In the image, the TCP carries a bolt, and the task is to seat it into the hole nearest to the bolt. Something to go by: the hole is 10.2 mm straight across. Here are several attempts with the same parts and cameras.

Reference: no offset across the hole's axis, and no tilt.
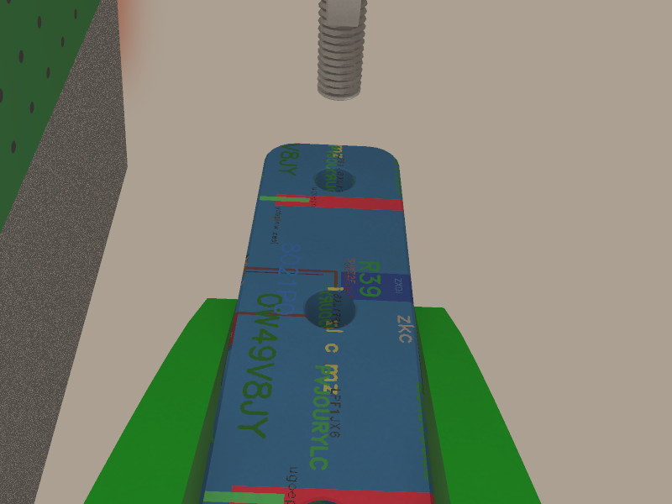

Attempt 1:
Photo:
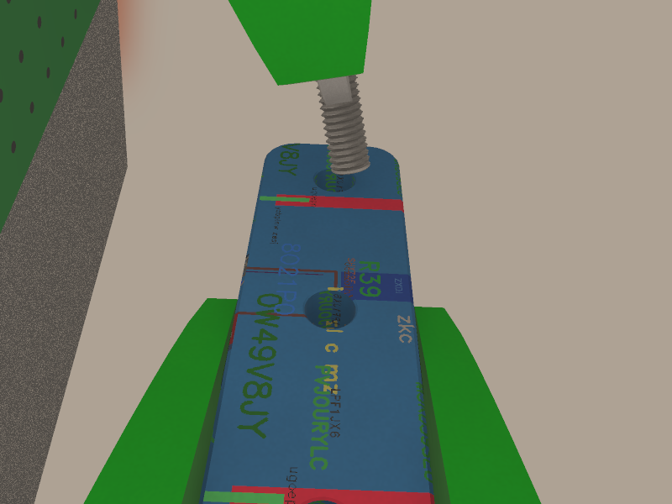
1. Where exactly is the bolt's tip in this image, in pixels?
(350, 168)

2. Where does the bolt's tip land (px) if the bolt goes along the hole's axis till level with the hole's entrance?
(349, 182)
